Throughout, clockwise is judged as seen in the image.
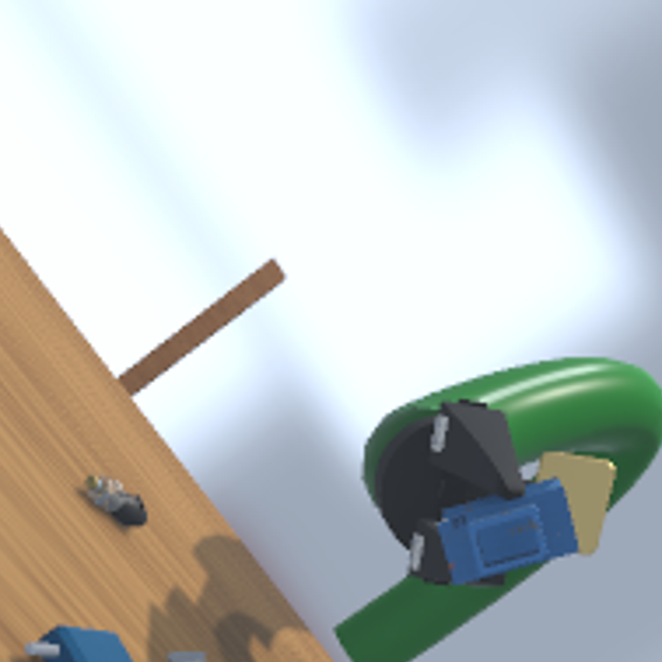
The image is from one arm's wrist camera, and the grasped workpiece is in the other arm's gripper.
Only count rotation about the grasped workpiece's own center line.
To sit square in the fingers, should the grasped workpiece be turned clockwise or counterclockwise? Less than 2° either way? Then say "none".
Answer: clockwise
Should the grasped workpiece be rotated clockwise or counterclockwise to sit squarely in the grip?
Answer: clockwise
